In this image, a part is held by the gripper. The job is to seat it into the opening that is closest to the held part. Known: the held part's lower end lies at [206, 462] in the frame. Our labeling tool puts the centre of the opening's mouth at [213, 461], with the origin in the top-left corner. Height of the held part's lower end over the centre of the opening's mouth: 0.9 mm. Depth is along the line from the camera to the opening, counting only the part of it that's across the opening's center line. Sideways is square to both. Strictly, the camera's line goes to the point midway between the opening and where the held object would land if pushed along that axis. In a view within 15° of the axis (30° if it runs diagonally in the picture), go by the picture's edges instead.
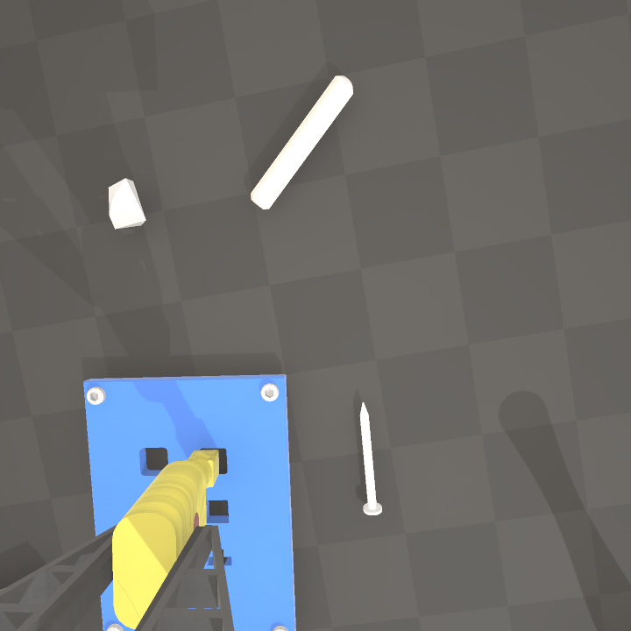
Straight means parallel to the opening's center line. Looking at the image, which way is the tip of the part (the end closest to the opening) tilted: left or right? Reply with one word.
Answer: left

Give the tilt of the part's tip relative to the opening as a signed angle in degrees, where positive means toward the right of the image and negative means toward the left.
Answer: -4°

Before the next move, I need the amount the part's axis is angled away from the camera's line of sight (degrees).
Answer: 24°

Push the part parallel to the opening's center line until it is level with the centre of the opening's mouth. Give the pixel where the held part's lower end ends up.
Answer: [207, 461]

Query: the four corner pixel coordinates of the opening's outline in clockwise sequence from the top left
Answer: [200, 448], [226, 448], [227, 473], [201, 474]

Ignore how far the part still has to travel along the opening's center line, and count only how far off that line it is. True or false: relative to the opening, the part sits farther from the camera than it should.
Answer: True

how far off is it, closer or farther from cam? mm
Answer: farther, 1.6 mm

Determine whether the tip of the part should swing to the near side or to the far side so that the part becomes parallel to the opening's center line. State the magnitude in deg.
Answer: near side, 7°

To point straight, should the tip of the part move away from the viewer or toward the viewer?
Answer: toward

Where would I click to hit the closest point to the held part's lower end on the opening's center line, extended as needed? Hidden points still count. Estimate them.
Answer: [213, 462]
